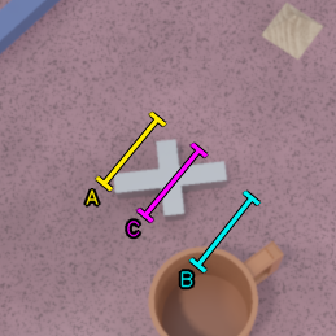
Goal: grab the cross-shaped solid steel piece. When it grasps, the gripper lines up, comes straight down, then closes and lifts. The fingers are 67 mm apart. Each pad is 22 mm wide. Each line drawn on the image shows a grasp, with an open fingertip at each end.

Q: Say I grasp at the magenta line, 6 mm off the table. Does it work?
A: Yes
